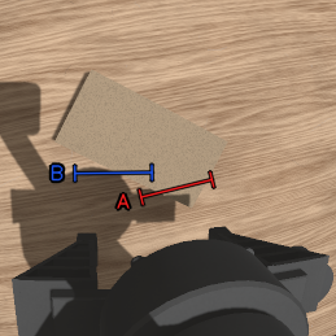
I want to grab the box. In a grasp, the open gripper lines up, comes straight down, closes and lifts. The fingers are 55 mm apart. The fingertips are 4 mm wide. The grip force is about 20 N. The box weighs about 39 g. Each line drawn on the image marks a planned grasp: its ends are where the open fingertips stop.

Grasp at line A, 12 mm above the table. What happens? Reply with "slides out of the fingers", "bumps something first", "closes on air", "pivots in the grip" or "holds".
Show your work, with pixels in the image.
Open fingertips: (141, 197) and (211, 179)
Way in: clear.
The fingers overlap it by 15 mm from their tips.
They meet a corner or a slope.
That's too steep for friction to hold.
Answer: slides out of the fingers
